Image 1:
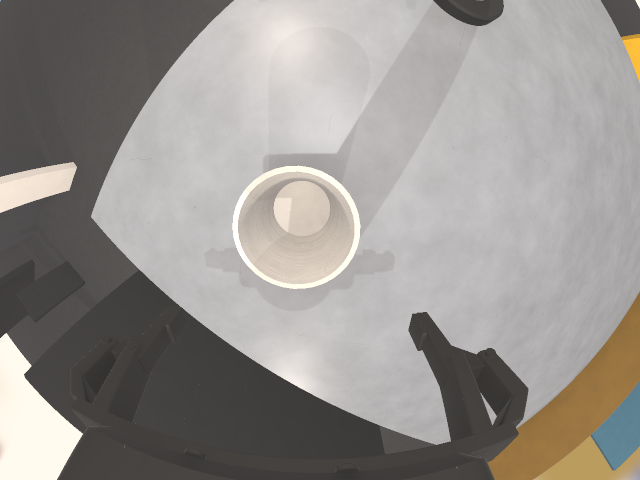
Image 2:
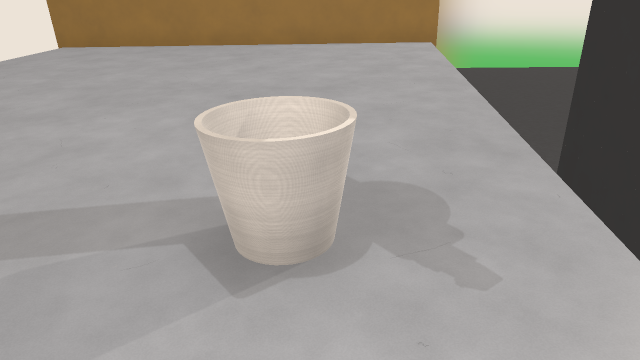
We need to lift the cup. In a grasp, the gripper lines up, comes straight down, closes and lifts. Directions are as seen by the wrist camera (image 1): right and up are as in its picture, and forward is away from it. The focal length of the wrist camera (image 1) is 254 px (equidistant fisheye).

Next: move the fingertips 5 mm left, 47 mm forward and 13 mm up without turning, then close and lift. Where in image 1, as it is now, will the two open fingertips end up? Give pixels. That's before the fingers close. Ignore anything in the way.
[212, 277] and [379, 280]

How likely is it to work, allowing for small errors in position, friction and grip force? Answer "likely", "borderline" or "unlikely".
unlikely

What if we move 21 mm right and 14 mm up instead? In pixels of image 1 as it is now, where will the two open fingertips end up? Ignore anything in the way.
[221, 290] and [450, 291]

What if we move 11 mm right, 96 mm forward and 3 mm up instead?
[253, 280] and [384, 282]

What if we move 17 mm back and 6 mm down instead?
[169, 338] and [421, 347]
